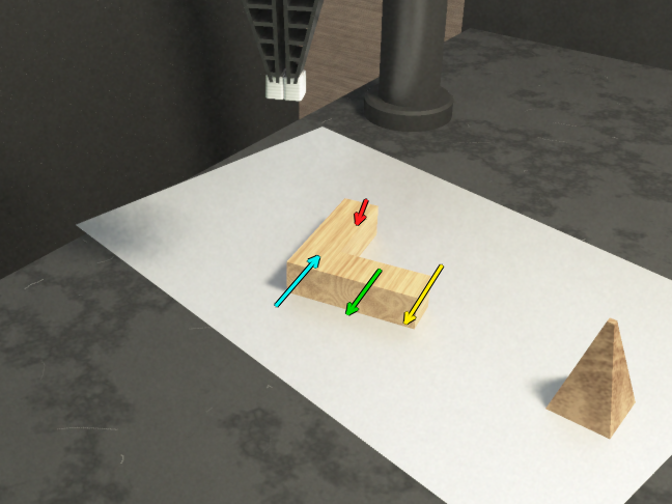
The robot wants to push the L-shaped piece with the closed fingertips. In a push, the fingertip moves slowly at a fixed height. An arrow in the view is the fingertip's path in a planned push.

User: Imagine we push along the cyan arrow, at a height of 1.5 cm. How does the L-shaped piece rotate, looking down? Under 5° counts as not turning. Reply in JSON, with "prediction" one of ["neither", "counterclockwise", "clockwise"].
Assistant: {"prediction": "clockwise"}
